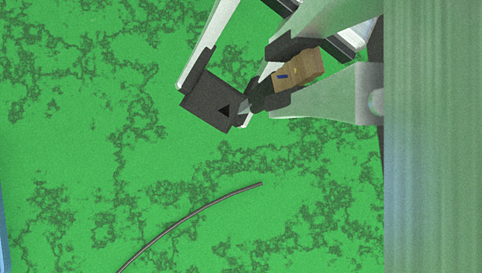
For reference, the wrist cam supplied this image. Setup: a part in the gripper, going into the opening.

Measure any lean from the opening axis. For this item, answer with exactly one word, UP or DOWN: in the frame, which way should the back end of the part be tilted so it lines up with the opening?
DOWN
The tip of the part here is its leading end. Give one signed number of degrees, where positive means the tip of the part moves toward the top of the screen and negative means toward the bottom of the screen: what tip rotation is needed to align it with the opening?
19
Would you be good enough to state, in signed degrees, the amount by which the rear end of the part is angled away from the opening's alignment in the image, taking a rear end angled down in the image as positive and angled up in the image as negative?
-19°
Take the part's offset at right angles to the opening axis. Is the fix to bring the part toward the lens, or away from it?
Toward the lens, 3 mm.
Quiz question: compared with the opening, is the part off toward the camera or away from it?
Away from it
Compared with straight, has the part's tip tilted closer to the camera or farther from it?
Closer to the camera.
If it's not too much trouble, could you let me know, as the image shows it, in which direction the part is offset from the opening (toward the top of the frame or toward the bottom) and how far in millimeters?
Toward the top of the frame, 2 mm
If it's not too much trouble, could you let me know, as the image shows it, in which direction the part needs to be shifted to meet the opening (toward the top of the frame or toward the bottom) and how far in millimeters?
Toward the bottom of the frame, 2 mm
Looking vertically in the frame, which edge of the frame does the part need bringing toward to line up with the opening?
The bottom edge
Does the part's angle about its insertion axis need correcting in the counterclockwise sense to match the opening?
No.
